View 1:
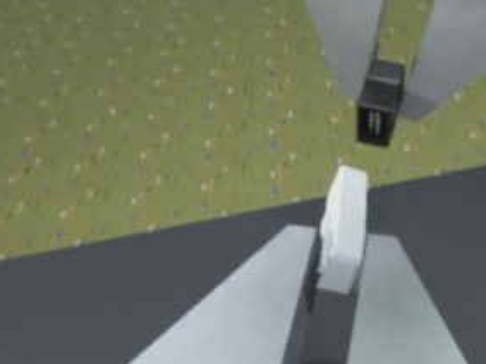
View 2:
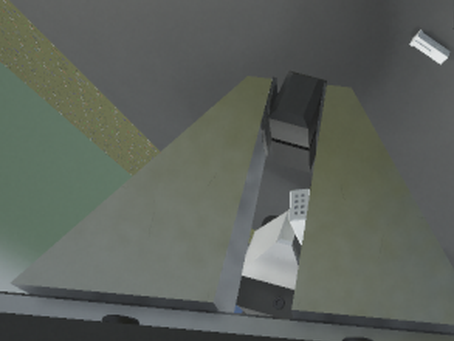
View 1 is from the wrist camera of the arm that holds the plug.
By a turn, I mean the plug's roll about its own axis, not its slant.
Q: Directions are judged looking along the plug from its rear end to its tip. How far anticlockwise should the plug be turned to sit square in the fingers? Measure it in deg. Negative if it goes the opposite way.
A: 19
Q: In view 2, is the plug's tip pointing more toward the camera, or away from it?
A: toward
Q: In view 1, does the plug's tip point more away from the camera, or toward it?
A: away
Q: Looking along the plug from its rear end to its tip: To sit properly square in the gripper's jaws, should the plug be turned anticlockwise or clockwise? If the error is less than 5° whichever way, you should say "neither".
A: anticlockwise
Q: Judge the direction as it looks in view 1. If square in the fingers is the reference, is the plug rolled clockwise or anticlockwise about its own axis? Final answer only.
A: clockwise
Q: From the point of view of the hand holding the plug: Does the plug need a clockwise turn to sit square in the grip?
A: no
